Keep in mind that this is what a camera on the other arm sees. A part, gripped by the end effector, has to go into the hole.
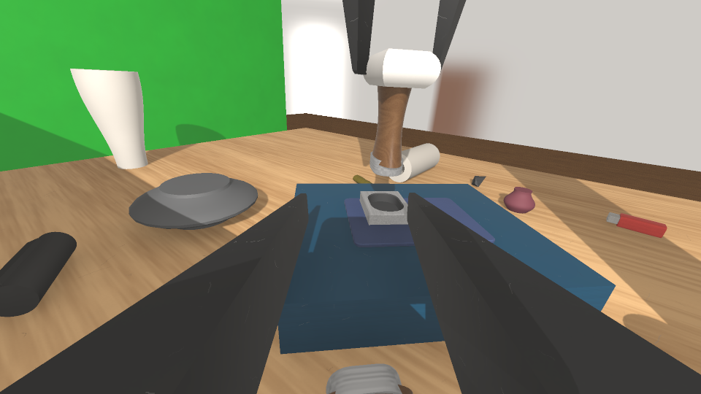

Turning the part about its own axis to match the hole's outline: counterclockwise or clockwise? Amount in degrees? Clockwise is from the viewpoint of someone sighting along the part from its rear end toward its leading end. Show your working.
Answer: Across its leading end, its midline runs from [371, 169] to [398, 170]
Matched to the hole, that would run from [371, 169] to [398, 170]
So it's rolled about 0°
Answer: 0°
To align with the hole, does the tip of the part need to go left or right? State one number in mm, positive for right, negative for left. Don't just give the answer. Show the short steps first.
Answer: Leading end at [385, 170], hole at [385, 201]
Gap along the axis ≈ 22.4 mm
Pushed straight in, it lands at [381, 200]
Its miss has a component of 3.6 px left
Scale that way ≈ 1.43 px/mm
Offset = 3.6 / 1.43 = 2.5 mm
Answer: 2.5
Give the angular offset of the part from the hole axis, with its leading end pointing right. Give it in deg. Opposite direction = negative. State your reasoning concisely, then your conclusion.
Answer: Leading end at [385, 170]
50 mm back along its center line: [393, 90]
If it were straight, that would be at [393, 90]
The difference has a component of 0.0 px left
At about 1.69 px/mm, that's 0.0 / 1.69 = 0.0 mm
Its rear end leans asin(0.0 / 50) = 0° that way
Answer: 0
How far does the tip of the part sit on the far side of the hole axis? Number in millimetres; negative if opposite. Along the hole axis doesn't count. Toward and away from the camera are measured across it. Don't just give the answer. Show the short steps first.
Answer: Leading end at [385, 170], hole at [385, 201]
Gap along the axis ≈ 22.4 mm
Pushed straight in, it lands at [381, 200]
Its miss has a component of 0.8 px farther from the camera
Scale that way ≈ 0.57 px/mm
Offset = 0.8 / 0.57 = 1.4 mm
Answer: 1.4
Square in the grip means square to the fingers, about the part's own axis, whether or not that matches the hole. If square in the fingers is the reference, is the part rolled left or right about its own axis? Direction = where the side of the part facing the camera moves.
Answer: right
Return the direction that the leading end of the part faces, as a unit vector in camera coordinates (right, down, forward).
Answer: [-0.05, 0.91, 0.40]
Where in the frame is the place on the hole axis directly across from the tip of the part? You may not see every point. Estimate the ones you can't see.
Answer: [388, 171]
